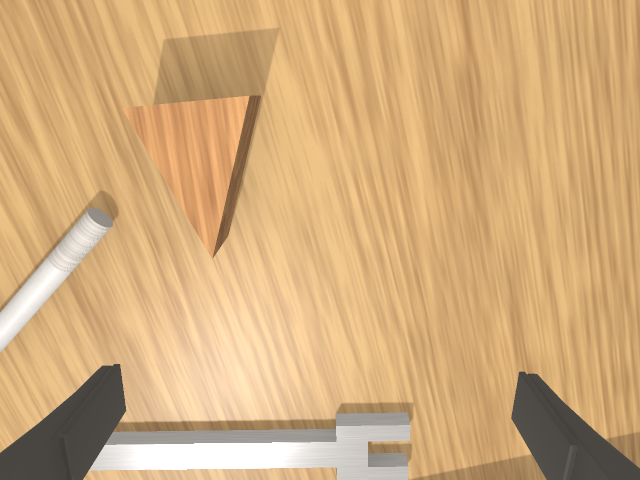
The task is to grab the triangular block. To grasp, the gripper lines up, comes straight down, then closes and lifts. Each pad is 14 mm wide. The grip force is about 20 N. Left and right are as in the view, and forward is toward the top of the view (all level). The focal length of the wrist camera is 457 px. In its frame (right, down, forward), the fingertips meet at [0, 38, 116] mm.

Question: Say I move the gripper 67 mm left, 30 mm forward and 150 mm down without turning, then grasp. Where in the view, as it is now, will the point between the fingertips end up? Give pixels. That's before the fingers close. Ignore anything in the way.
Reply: [199, 174]

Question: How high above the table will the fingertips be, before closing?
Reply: 20 mm

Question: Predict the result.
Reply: It's held firmly, and lifts cleanly.
